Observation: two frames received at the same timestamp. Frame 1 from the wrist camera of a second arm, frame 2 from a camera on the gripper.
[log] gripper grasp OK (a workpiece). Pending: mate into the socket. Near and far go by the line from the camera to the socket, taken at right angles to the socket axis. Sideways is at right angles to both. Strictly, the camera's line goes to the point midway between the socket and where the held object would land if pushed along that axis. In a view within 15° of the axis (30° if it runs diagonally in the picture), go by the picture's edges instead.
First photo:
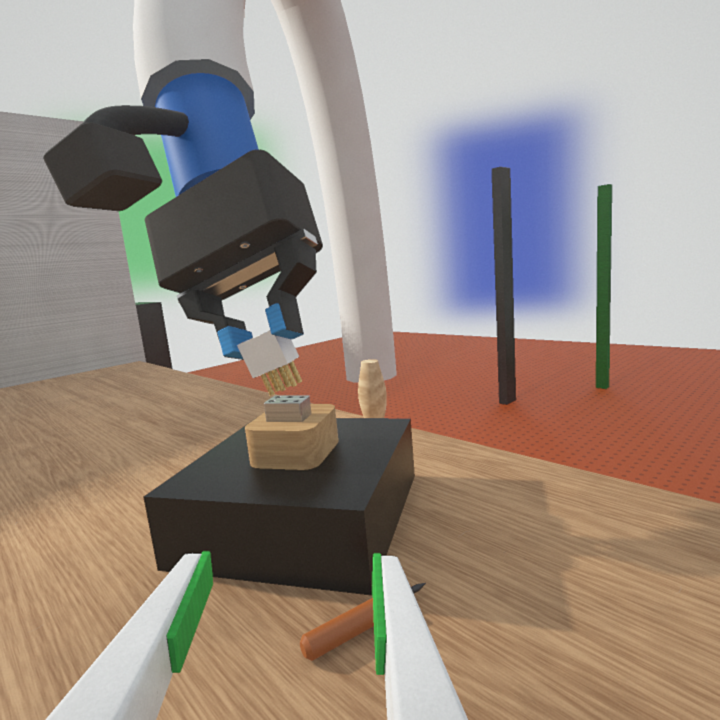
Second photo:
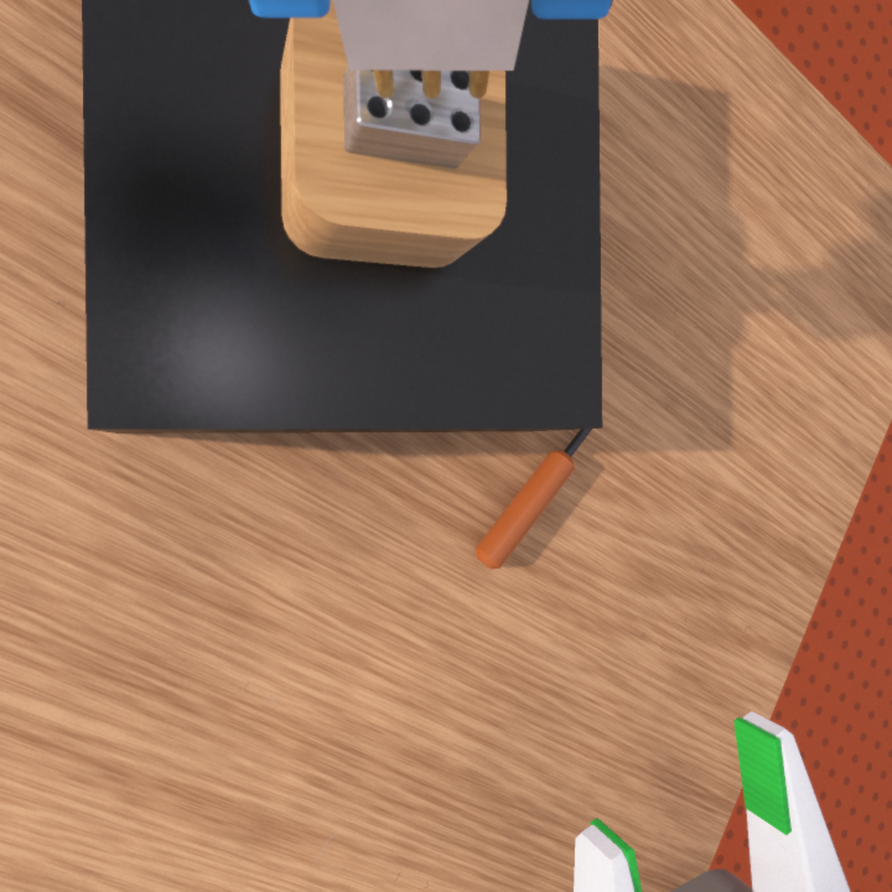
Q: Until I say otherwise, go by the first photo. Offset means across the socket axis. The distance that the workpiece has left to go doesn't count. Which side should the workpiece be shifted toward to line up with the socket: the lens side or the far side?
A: the lens side
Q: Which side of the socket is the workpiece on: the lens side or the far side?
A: the far side
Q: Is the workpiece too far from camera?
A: Yes
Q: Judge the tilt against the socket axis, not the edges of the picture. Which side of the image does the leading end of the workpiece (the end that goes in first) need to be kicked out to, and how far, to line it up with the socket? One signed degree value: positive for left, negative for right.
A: 18°
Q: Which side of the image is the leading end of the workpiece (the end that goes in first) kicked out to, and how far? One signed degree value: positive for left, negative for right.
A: -18°
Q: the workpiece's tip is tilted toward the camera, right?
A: yes
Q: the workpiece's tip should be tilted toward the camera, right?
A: no
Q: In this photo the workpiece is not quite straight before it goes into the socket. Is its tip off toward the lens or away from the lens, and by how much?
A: Toward the lens, 8°
